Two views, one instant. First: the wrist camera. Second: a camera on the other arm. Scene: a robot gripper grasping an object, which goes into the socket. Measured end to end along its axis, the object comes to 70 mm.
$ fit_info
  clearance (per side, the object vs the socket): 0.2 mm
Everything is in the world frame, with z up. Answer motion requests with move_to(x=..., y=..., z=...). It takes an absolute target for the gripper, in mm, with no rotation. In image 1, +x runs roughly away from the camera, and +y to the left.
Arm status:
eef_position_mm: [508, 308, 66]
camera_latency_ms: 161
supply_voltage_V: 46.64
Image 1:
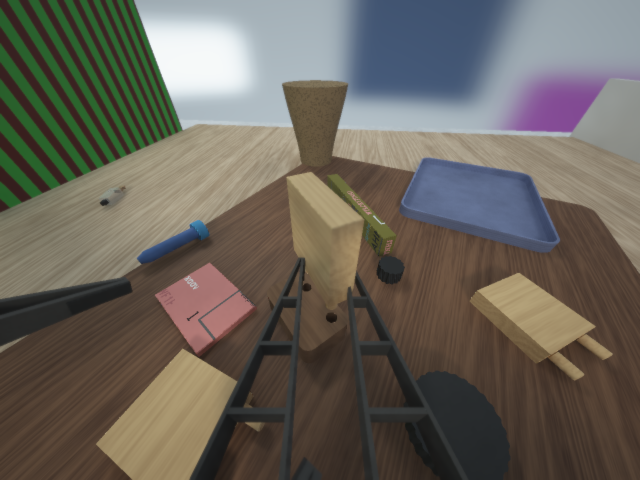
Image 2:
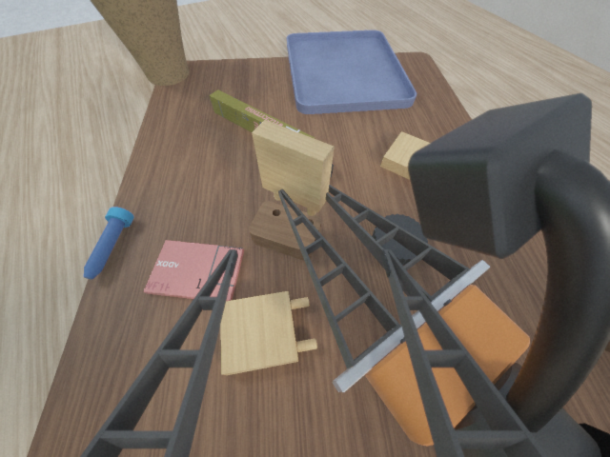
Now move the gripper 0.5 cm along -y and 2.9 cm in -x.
move_to(x=479, y=303, z=66)

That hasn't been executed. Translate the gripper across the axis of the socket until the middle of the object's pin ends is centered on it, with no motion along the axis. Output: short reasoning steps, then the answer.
Now at [508, 308, 66]
Move by [3, 2, 0]
x: 508 + 3 = 511
y: 308 + 2 = 310
z: 66 + 0 = 66
So: move_to(x=511, y=310, z=66)
